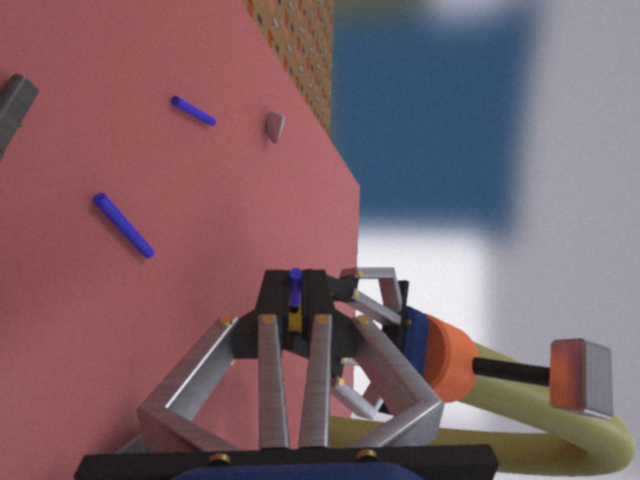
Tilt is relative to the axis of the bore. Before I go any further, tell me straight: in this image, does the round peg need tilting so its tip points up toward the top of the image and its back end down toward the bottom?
Yes
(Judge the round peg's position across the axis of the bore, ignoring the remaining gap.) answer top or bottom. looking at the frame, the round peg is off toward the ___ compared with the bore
bottom
